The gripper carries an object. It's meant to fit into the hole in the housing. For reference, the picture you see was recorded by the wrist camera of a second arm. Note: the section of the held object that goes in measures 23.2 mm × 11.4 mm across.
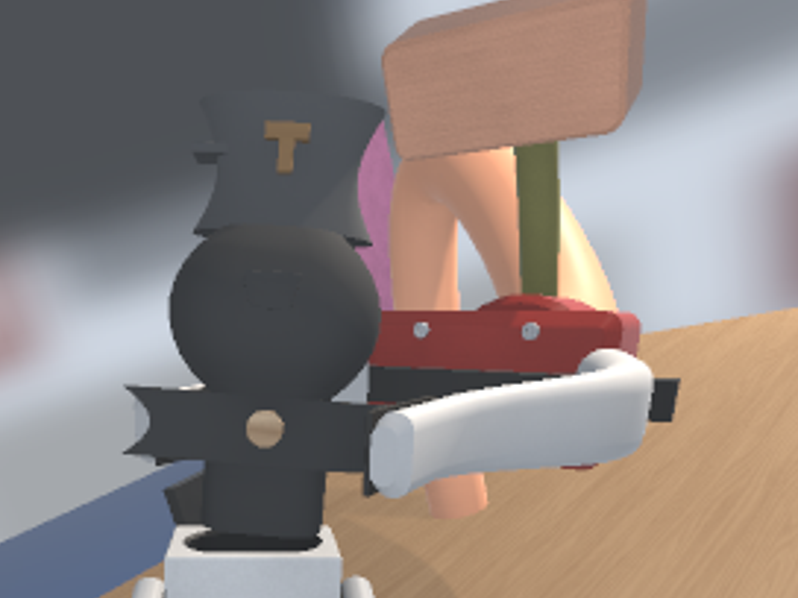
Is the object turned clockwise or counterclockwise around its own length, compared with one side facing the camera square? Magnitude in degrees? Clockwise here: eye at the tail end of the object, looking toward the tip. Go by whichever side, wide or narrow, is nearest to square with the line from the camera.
clockwise, 4 deg
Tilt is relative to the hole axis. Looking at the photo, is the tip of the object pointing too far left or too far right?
It's pointing too far left.
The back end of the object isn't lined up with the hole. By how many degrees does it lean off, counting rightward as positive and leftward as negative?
+4°
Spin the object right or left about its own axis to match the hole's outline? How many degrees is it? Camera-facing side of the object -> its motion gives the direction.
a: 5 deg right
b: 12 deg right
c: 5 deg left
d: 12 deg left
a
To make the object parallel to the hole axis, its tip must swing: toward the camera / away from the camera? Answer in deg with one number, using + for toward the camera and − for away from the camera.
-6
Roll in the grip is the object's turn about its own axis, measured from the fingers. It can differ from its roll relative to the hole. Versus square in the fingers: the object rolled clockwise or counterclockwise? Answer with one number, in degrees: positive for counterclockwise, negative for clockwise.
29
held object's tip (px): (260, 529)
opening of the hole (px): (252, 540)
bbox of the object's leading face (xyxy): [203, 521, 317, 538]
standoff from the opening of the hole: 1.5 mm
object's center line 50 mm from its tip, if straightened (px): (260, 246)
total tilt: 7 deg
